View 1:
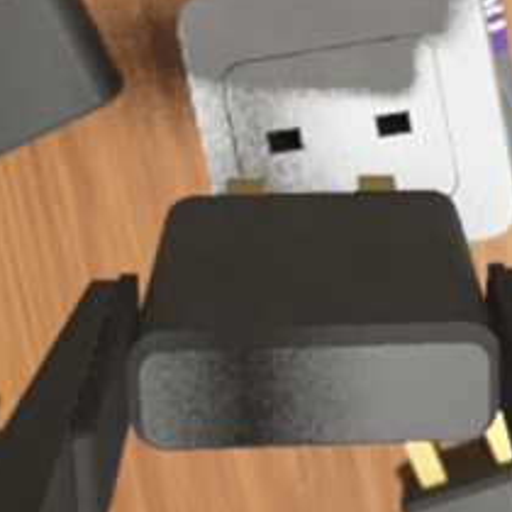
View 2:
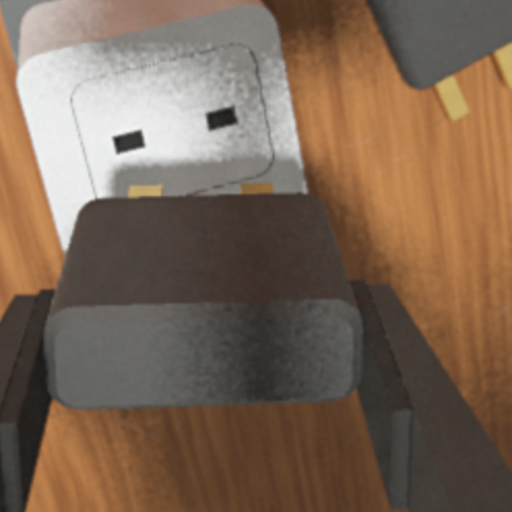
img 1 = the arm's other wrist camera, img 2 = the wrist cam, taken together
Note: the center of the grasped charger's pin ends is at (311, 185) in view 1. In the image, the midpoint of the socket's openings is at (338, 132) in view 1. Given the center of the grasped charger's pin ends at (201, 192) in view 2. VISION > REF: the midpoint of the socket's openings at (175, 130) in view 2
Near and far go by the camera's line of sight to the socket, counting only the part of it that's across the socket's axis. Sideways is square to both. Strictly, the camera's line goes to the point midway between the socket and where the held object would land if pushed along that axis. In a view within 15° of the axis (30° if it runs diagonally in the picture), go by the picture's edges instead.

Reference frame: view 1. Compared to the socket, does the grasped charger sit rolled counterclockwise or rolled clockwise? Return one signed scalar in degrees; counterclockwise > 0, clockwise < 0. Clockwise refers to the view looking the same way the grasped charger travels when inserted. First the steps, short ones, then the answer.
Across its leading end, its midline runs from (228, 187) to (394, 183)
Matched to the socket, that would run from (230, 201) to (392, 169)
So it's rolled about 10° clockwise
So: -10
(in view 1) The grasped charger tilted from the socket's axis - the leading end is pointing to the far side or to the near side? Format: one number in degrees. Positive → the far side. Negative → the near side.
-1
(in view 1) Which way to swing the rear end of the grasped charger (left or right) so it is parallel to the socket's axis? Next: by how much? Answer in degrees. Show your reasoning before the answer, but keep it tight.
Leading end at (311, 185)
50 mm back along its center line: (314, 354)
If it were straight, that would be at (254, 324)
The difference has a component of 67.5 px right
At about 7.95 px/mm, that's 67.5 / 7.95 = 8.5 mm
Its rear end leans asin(8.5 / 50) = 10° that way, so its leading end points left
So: 10 degrees left
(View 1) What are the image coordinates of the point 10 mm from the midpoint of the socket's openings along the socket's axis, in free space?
(332, 148)
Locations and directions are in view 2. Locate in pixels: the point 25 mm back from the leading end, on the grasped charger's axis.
(202, 250)
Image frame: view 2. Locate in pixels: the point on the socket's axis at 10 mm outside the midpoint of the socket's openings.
(181, 148)
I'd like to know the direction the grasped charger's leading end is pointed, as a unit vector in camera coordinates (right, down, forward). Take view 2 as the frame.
[-0.03, -0.22, 0.98]
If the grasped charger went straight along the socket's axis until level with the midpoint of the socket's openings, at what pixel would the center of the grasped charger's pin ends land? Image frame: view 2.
(180, 130)
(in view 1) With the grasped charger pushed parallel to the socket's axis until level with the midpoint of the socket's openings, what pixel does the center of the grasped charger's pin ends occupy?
(333, 131)
